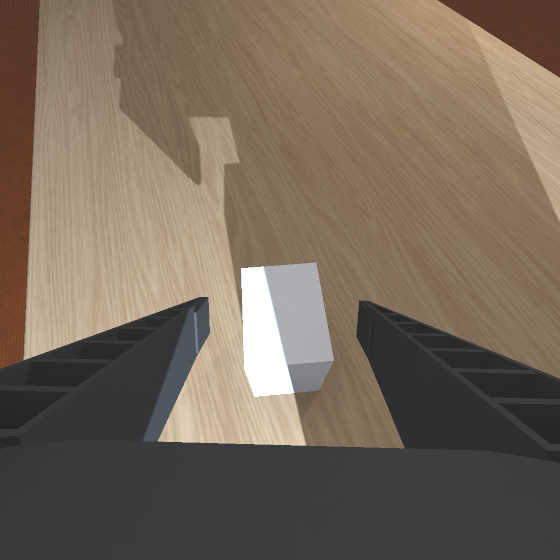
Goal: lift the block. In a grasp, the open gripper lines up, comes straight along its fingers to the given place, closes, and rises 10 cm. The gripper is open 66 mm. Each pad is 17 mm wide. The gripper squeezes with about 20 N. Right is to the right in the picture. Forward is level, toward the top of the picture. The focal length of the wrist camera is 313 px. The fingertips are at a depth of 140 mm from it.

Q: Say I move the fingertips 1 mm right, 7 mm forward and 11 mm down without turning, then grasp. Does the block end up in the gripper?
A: Yes

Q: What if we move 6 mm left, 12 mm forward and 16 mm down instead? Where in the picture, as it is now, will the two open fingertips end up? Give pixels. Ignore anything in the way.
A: (205, 306) and (335, 309)

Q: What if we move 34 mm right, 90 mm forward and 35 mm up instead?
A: (285, 120) and (419, 122)

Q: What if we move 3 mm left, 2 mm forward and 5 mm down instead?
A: (206, 315) and (348, 318)

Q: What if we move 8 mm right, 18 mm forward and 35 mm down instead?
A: (238, 311) and (353, 314)

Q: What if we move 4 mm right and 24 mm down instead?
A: (226, 334) and (355, 337)

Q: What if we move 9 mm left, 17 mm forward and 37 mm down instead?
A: (210, 314) and (325, 317)

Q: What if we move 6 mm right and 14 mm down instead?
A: (228, 327) and (364, 330)

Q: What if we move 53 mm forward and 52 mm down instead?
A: (233, 275) and (331, 277)
